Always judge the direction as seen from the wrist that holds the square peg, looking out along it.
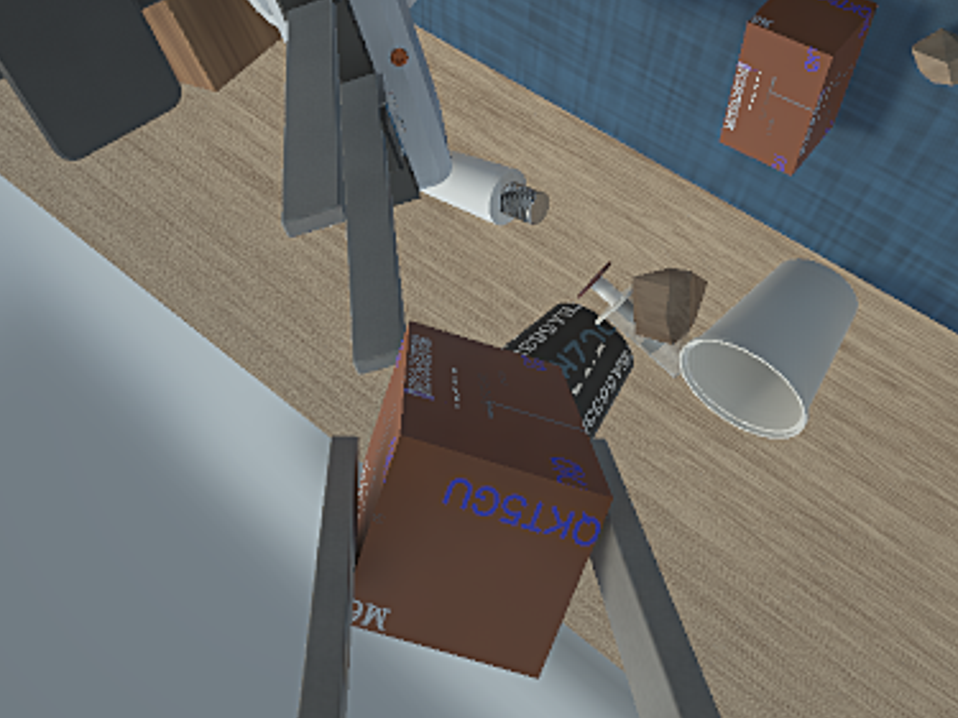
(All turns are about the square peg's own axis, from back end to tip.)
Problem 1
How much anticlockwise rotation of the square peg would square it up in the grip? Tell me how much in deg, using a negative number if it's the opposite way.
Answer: 16
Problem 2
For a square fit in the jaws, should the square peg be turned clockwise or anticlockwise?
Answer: anticlockwise
